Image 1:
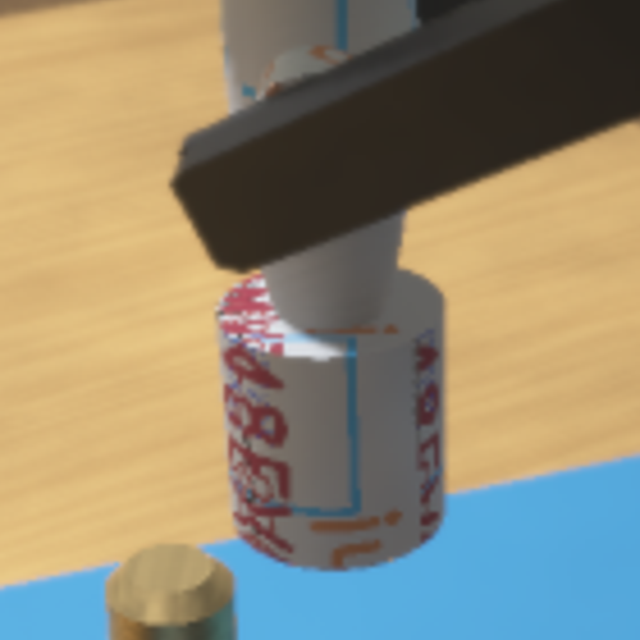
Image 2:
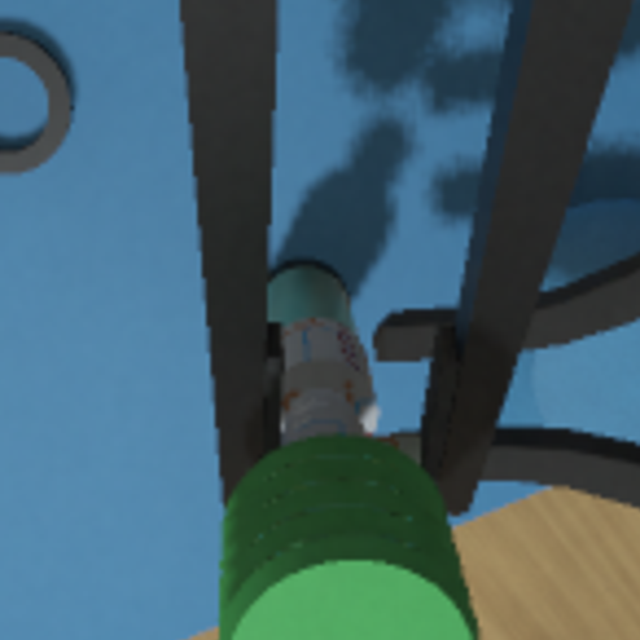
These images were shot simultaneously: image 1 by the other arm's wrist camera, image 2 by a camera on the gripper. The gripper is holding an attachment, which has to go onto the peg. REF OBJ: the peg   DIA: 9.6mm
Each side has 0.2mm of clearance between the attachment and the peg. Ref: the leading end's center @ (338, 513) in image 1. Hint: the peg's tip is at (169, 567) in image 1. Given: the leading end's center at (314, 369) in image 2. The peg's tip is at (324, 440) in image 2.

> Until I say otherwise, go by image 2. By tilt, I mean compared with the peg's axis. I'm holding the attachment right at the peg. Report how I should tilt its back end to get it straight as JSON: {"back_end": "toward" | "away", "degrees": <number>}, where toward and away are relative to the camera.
{"back_end": "toward", "degrees": 3}
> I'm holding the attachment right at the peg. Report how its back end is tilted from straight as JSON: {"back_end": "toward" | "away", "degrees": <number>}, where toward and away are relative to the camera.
{"back_end": "away", "degrees": 3}
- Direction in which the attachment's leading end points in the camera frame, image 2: [0.00, -0.48, 0.88]
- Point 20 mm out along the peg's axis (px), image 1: (156, 317)
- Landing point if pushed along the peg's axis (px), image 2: (312, 360)
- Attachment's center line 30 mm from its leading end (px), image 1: (322, 103)
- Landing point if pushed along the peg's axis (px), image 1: (337, 559)
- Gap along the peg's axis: 4.0 mm
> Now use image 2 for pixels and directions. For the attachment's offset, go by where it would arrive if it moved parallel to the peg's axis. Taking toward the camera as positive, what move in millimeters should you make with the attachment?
-12.3 mm
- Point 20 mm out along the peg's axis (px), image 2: (332, 494)
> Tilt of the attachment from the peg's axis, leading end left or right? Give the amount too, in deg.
Right, 1 degree
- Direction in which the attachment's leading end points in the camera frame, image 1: [0.05, 0.85, 0.53]
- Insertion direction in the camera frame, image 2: [0.00, -0.44, 0.90]
